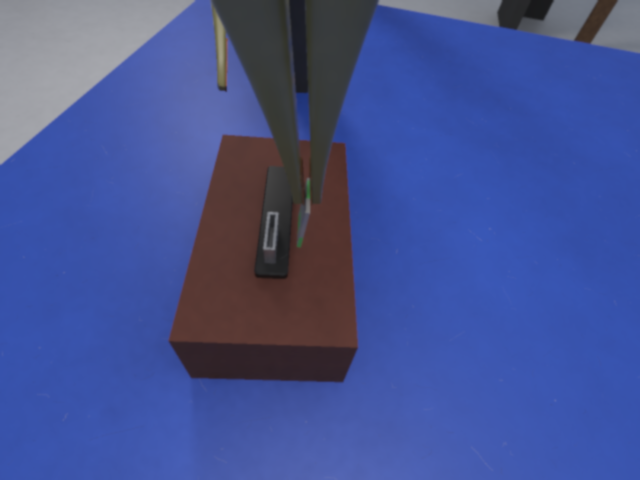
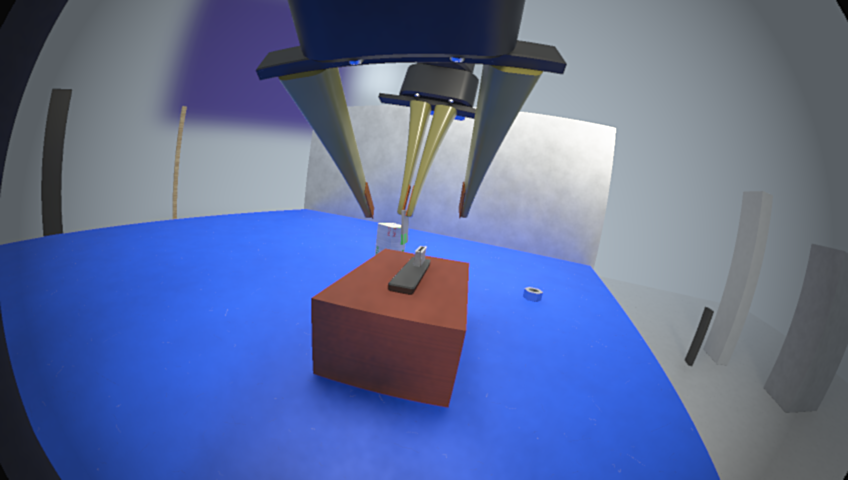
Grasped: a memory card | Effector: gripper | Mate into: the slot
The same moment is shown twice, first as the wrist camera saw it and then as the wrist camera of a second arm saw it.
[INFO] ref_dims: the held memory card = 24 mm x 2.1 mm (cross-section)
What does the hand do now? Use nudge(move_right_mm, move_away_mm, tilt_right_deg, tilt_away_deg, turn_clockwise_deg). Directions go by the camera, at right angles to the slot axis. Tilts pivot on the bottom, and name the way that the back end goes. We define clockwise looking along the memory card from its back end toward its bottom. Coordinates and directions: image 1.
nudge(-16.6, 1.5, -6, 3, 0)
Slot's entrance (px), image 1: (271, 230)
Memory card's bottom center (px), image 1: (299, 230)
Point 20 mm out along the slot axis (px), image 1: (270, 207)
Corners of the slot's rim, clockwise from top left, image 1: (270, 214), (275, 214), (272, 247), (266, 247)
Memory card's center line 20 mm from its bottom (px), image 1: (304, 209)
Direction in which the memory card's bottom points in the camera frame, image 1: [-0.19, 0.55, 0.81]
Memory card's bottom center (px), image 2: (404, 243)
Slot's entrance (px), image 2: (421, 248)
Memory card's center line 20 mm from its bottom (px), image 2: (405, 222)
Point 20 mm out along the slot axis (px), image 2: (424, 228)
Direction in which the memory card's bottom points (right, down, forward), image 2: [-0.04, 0.99, 0.13]
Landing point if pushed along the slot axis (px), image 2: (404, 245)
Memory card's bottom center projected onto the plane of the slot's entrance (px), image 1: (299, 232)
